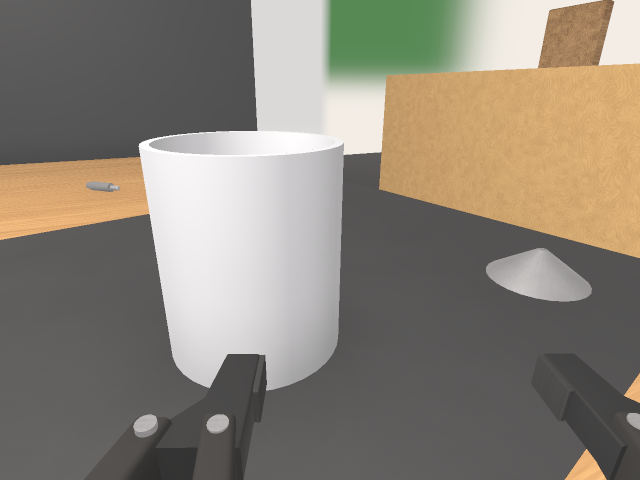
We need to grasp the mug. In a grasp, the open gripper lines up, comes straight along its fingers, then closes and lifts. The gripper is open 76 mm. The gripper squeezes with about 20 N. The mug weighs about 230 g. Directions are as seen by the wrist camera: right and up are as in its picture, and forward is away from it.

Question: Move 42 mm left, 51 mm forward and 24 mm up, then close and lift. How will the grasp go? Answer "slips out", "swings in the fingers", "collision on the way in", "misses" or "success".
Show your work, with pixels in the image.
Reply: Open fingertips: (182, 269) and (364, 270)
Their height above the table: 43 mm
Way in: a finger hits the mug at (173, 294).
Answer: collision on the way in
